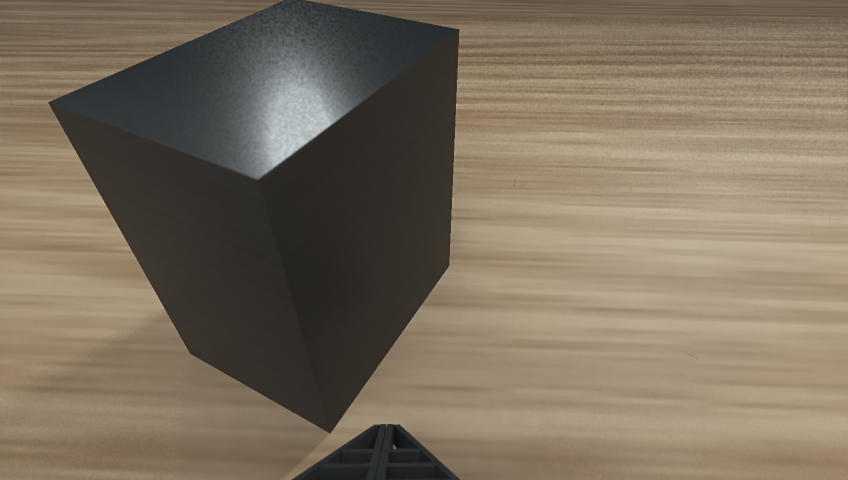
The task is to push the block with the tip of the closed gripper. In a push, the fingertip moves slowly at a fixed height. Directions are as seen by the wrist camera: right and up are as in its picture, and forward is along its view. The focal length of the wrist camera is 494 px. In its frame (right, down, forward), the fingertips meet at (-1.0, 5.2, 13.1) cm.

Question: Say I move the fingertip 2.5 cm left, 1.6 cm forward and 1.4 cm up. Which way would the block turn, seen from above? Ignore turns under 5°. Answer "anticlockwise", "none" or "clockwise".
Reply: clockwise

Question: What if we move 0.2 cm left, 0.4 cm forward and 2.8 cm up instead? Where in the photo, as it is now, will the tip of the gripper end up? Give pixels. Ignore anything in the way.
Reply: (380, 325)
